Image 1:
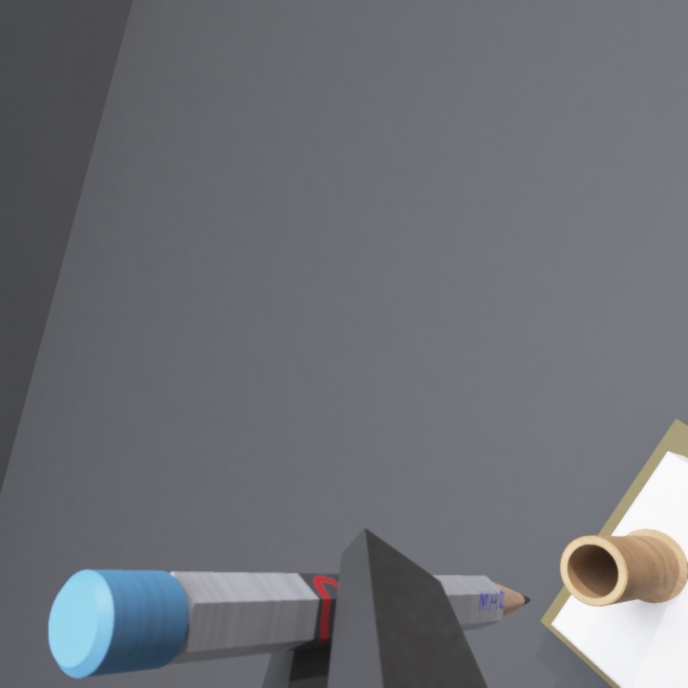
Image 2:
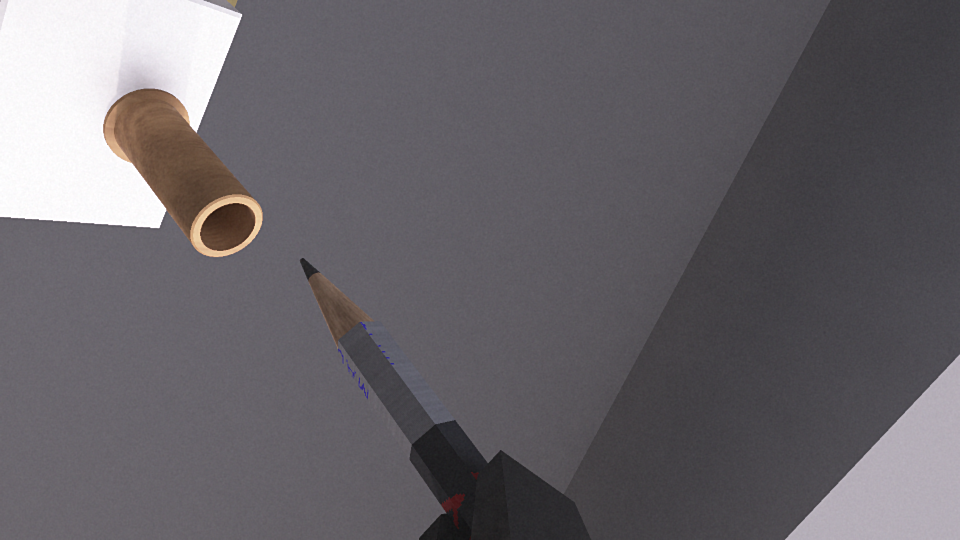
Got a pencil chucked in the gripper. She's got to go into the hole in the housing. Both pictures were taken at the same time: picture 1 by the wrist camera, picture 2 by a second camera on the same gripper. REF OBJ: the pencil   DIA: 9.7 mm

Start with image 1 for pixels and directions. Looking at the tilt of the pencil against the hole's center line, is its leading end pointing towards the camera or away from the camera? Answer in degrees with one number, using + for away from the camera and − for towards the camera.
4
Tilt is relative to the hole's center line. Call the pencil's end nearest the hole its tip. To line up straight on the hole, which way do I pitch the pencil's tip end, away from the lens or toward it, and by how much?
Toward the lens, 4°
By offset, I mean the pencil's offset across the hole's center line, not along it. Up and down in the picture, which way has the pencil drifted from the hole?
Down
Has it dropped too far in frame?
Yes
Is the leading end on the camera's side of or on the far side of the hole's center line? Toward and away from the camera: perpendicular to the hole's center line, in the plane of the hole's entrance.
far side
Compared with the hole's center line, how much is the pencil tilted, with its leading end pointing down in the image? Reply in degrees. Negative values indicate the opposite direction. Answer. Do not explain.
2
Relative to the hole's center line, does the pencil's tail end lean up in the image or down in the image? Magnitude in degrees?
up, 2°
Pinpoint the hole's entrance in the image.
x=592, y=571
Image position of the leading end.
x=528, y=599
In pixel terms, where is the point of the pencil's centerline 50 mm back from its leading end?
x=406, y=606
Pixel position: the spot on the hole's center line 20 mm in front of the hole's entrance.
x=557, y=574
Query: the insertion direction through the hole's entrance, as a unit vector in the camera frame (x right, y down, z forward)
[0.63, 0.20, 0.75]
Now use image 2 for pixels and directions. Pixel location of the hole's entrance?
x=228, y=227
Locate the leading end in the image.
x=301, y=259
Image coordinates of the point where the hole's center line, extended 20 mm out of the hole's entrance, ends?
x=274, y=284
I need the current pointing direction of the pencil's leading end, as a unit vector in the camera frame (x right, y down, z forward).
[-0.59, -0.65, 0.48]
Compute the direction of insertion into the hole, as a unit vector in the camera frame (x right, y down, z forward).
[-0.63, -0.59, 0.50]
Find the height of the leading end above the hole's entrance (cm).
2.3 cm
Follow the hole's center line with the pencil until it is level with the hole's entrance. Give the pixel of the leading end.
x=247, y=197
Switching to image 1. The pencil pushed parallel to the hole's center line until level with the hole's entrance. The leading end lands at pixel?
x=569, y=593
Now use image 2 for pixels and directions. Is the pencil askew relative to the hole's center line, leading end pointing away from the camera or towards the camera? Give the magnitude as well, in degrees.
towards, 2°
